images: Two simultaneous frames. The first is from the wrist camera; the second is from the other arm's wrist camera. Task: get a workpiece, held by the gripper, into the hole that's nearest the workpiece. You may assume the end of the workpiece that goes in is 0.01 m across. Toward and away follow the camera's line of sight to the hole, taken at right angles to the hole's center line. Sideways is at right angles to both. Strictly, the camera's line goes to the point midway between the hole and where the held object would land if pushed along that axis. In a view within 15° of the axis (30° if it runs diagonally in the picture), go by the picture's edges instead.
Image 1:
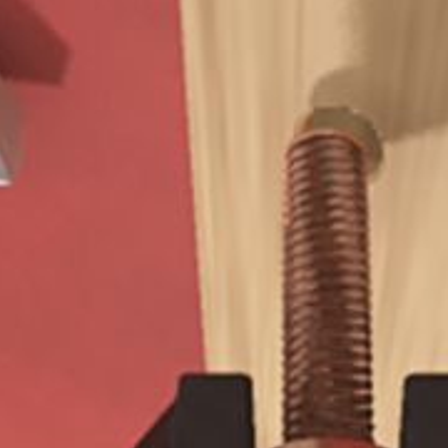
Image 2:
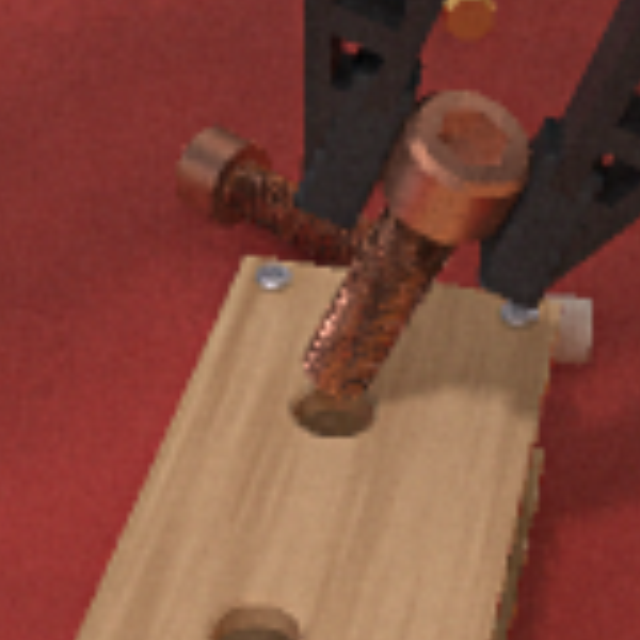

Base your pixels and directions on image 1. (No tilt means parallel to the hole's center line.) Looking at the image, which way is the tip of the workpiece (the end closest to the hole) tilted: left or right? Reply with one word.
left
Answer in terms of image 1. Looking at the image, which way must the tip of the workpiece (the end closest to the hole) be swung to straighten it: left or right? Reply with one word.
right
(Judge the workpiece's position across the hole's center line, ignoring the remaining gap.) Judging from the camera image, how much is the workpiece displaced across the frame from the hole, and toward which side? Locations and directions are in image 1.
1 mm toward the left
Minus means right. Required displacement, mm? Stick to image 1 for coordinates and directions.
-1 mm
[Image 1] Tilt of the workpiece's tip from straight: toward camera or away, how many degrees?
Toward, 5.8°
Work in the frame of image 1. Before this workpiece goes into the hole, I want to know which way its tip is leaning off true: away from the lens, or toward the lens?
Toward the lens
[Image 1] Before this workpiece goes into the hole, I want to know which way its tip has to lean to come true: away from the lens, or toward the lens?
Away from the lens
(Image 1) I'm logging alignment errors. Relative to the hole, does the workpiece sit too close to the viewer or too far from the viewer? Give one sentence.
It sits too close to the viewer.
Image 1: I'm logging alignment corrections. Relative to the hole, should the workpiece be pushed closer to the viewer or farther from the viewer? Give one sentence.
It should be pushed farther from the viewer.
